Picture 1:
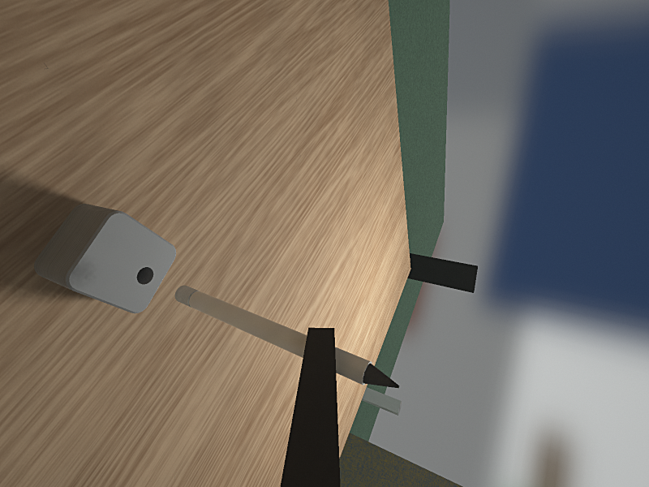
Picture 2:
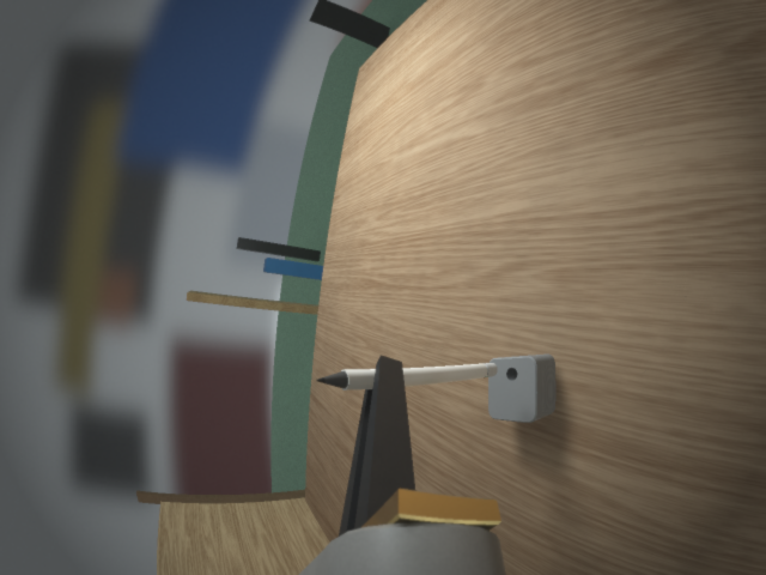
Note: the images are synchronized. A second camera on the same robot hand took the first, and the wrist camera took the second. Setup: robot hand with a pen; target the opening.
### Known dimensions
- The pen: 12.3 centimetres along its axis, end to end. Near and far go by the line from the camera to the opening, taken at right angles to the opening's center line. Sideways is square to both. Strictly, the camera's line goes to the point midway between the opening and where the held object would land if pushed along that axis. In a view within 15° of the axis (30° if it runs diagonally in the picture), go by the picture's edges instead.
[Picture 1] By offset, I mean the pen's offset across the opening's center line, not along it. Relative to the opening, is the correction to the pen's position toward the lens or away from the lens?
Toward the lens

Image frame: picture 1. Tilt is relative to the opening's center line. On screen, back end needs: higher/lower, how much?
Higher, 3°

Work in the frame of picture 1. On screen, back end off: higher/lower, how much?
Lower, 3°
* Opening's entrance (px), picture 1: (145, 275)
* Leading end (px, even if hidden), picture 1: (181, 293)
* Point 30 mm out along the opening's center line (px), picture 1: (181, 288)
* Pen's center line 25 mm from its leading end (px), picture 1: (213, 306)
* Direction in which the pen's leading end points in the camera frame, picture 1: [-0.85, -0.22, 0.47]
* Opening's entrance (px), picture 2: (511, 374)
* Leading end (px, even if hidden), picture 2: (492, 369)
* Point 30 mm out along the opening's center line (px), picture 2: (487, 377)
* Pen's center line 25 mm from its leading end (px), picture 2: (469, 372)
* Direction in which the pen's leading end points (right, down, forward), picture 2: [0.82, 0.13, 0.55]
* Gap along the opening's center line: 26.0 mm
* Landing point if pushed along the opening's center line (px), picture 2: (513, 366)
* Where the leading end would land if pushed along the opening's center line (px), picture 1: (150, 282)
